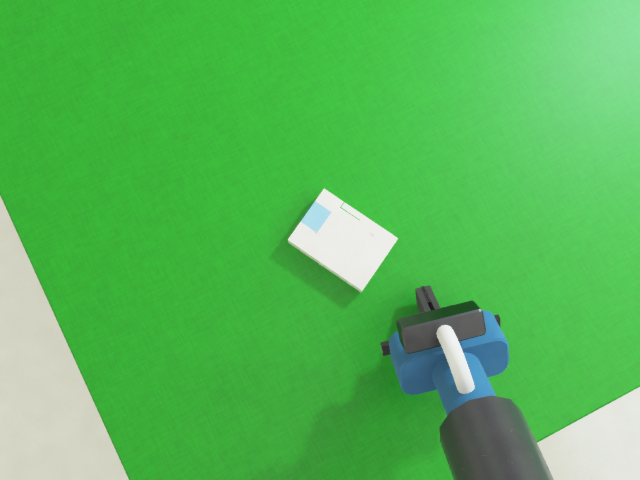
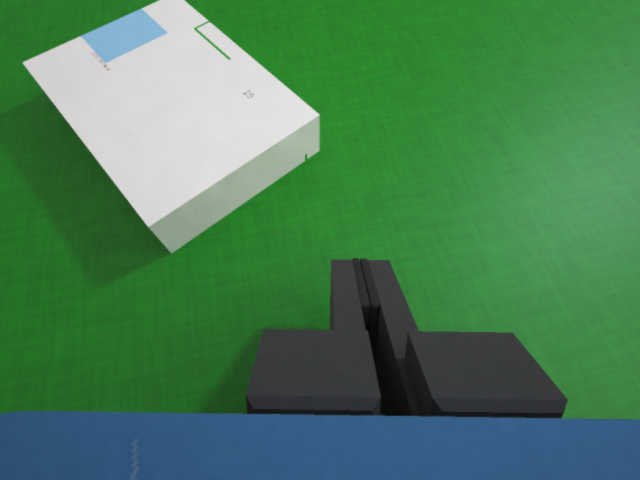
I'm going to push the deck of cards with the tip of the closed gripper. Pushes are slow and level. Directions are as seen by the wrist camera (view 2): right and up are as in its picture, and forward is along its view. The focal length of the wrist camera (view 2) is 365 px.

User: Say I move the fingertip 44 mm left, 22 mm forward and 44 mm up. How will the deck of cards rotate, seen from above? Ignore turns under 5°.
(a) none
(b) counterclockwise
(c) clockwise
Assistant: a

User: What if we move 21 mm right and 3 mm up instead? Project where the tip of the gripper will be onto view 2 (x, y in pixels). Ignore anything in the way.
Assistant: [434, 283]

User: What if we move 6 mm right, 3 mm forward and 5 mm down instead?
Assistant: [378, 311]

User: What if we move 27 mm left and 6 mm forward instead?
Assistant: [260, 292]
